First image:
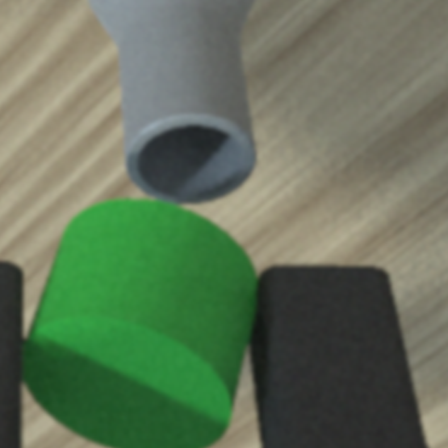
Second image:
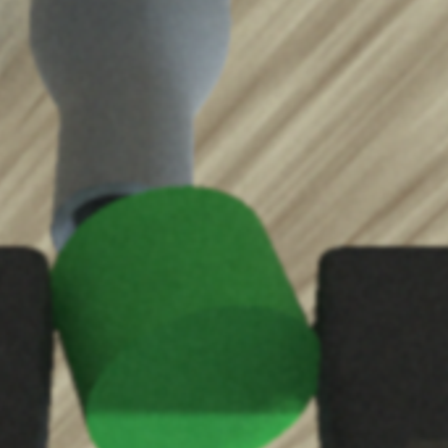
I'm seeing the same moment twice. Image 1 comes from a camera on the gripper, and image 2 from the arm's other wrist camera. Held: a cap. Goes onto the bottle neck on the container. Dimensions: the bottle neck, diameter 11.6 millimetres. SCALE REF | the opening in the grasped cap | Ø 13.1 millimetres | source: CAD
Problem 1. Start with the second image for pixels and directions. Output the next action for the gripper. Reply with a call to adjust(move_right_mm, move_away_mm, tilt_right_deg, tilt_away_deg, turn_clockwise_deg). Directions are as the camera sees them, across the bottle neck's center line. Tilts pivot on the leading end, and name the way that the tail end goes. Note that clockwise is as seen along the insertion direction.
adjust(-2.9, 4.3, -16, 1, 0)
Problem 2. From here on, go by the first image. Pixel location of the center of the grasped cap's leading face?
[158, 267]
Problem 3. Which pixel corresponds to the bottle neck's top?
[190, 162]
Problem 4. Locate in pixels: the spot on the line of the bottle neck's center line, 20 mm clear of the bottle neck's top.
[210, 356]
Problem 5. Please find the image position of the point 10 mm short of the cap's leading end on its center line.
[131, 363]
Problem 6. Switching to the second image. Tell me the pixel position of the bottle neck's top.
[121, 237]
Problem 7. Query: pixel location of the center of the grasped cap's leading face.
[157, 271]
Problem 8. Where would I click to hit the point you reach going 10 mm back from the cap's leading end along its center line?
[195, 367]
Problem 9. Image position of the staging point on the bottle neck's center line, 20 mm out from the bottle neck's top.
[114, 431]
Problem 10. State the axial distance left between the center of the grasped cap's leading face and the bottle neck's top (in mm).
8.1
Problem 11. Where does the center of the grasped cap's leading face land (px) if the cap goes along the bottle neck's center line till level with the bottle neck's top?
[159, 198]
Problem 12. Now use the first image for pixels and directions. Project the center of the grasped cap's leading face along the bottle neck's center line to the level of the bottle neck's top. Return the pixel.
[153, 194]
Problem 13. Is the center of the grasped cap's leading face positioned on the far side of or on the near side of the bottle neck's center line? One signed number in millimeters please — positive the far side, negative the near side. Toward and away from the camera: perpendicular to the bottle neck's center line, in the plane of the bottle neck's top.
+3.8
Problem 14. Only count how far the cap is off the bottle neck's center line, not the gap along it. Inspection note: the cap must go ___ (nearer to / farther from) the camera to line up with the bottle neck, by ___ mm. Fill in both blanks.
Nearer to, 3.8 mm
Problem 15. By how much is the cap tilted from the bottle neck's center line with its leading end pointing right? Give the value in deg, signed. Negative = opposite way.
+16
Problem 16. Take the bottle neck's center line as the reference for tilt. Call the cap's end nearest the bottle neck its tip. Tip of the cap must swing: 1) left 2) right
1
